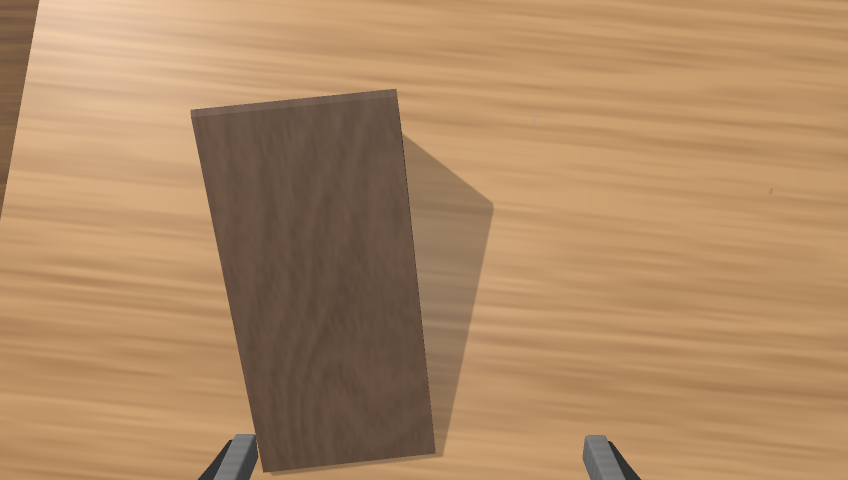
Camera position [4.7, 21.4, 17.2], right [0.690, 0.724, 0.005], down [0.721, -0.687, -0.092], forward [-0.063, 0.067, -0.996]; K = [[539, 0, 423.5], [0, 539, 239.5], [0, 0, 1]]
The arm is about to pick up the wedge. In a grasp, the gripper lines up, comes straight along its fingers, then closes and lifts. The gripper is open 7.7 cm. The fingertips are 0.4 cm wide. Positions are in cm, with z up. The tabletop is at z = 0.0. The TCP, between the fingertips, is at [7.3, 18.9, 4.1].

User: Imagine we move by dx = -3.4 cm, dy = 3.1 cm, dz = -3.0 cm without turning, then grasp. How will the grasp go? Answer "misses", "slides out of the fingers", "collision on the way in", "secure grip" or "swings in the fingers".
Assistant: collision on the way in

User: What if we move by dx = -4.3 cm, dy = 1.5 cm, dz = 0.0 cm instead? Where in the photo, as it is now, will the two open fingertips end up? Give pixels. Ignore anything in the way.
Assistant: [183, 268] and [500, 270]

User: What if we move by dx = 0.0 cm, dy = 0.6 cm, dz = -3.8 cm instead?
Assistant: [309, 396] and [559, 397]

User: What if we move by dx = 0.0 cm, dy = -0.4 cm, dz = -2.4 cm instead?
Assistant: [274, 429] and [548, 430]
